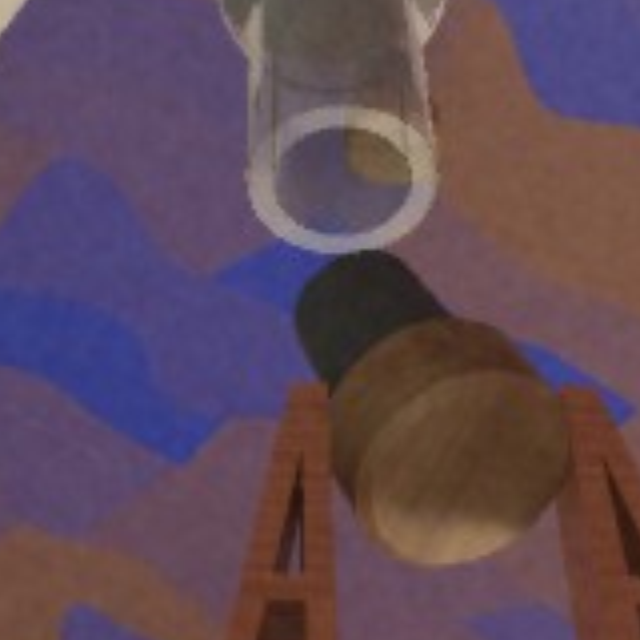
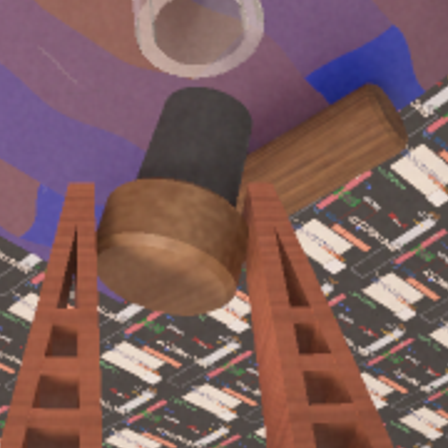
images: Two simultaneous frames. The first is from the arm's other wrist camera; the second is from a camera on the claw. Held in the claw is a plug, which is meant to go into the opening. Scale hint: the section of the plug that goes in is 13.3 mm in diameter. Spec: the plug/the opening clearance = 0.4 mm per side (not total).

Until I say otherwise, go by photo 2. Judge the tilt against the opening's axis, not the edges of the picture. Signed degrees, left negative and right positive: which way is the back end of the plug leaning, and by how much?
-19°

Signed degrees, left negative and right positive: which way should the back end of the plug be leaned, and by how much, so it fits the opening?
+19°

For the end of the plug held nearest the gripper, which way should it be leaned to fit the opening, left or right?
right

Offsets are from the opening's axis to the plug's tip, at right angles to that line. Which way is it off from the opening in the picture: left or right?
Left

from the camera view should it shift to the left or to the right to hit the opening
to the right

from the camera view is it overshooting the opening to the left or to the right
to the left

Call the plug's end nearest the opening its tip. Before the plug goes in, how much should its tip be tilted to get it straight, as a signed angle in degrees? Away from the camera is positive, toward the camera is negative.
+8°

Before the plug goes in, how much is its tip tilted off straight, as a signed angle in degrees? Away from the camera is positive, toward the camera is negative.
-8°

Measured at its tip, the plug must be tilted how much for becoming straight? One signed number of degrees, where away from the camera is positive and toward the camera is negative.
+8°
